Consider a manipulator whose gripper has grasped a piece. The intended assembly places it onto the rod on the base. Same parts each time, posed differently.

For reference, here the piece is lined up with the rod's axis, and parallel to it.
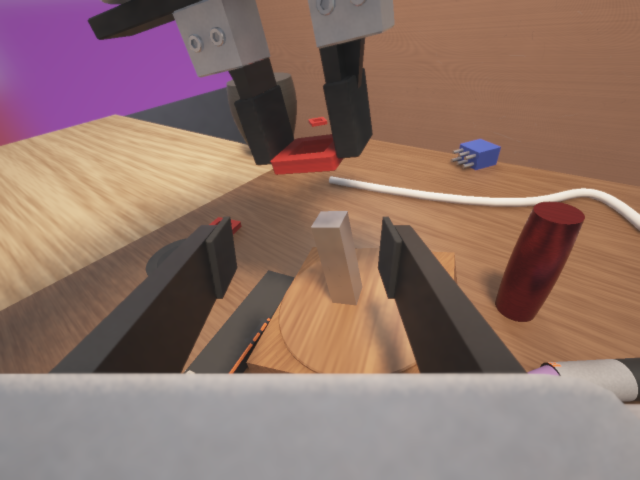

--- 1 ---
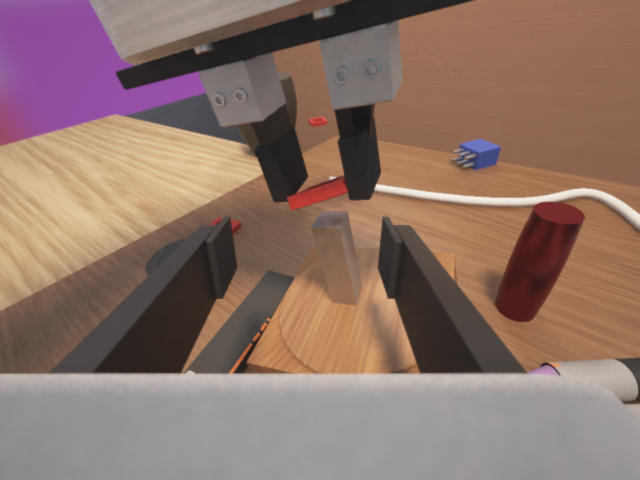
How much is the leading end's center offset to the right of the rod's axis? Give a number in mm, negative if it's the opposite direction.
+1.5
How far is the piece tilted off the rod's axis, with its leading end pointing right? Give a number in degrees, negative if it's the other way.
+6
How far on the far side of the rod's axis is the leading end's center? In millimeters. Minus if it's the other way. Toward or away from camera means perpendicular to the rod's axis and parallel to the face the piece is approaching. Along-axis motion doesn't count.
-0.7
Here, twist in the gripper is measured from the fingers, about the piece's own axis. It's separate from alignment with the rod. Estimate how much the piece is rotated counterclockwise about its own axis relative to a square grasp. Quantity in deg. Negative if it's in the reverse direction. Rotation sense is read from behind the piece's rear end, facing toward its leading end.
+2
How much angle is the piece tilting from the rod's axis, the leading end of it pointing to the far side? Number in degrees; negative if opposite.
-21
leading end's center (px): (328, 195)
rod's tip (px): (329, 219)

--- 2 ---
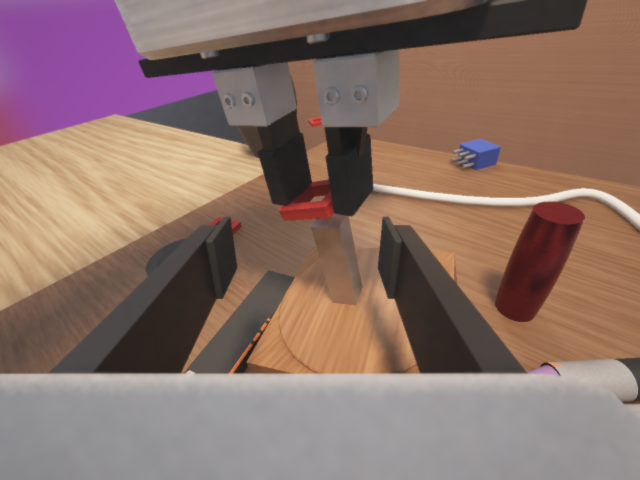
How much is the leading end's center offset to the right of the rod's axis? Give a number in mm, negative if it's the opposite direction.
-2.3
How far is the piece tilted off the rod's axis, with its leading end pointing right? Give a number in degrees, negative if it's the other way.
+8
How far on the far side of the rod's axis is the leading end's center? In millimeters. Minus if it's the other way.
+1.0
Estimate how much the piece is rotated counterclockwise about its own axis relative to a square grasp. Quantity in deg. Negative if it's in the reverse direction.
0
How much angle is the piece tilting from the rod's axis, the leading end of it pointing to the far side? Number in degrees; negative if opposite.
-5
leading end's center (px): (319, 203)
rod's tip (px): (329, 219)

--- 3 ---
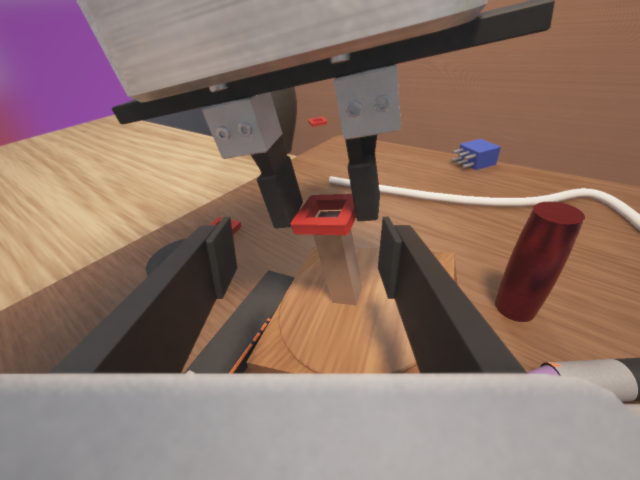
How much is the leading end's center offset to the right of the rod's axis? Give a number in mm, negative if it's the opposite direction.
-0.2
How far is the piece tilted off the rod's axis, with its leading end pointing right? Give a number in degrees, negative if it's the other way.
0
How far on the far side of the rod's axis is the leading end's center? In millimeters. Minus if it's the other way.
0.0
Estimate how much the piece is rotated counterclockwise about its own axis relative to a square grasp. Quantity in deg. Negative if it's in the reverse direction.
-9
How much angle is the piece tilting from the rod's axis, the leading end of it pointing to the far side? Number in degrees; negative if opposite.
0
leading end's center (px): (329, 218)
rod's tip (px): (329, 219)

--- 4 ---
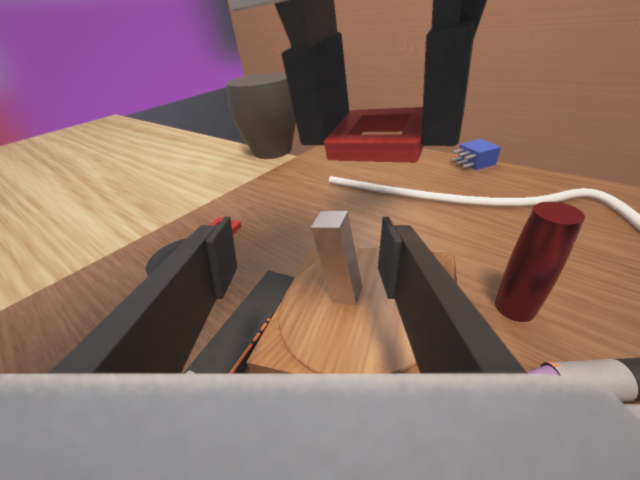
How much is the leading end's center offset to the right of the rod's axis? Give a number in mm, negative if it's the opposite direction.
+20.1
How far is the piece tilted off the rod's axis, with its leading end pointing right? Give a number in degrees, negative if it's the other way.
-3
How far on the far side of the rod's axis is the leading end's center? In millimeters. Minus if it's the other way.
-24.0
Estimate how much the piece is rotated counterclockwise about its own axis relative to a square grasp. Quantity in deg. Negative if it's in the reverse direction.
0
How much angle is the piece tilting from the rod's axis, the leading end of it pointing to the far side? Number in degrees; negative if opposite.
+5
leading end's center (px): (380, 142)
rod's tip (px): (329, 219)

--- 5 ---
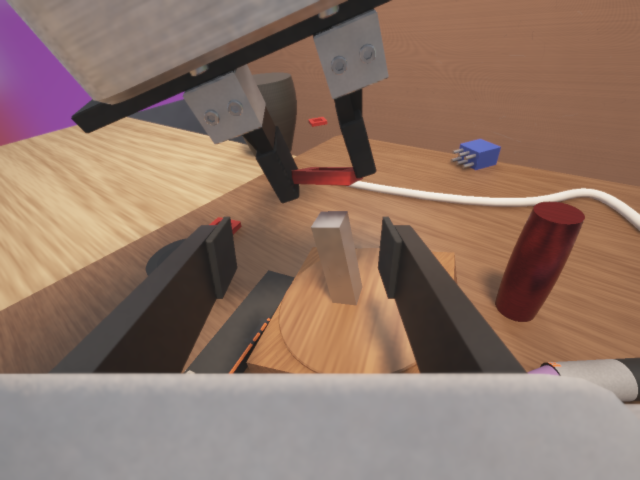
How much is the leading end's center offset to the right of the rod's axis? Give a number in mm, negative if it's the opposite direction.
+3.2
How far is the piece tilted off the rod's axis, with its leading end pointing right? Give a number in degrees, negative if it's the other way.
-13
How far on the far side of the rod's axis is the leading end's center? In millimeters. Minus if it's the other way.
+6.6
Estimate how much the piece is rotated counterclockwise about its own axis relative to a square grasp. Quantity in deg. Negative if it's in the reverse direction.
-13
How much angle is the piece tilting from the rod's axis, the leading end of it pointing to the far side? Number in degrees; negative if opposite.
-17
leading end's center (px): (329, 181)
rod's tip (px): (329, 219)

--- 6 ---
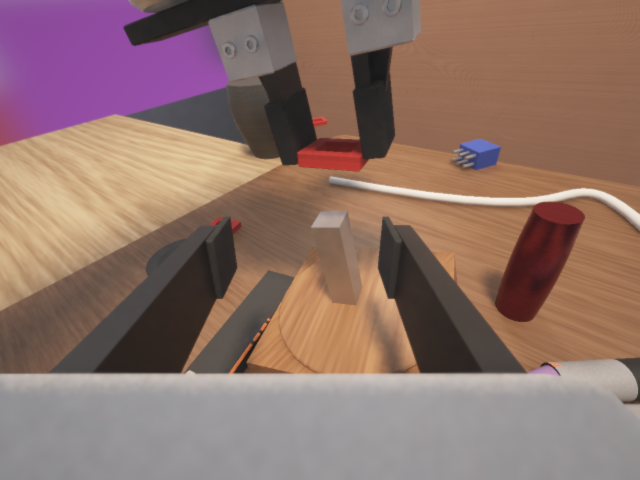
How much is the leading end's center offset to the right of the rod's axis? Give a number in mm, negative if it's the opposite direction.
+7.9
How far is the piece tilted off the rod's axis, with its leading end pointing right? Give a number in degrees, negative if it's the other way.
-10
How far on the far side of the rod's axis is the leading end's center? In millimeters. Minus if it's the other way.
+3.8
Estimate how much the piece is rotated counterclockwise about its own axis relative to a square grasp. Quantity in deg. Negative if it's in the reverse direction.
0
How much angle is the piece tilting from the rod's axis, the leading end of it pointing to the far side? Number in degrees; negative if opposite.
-3
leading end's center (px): (337, 159)
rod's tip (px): (329, 219)
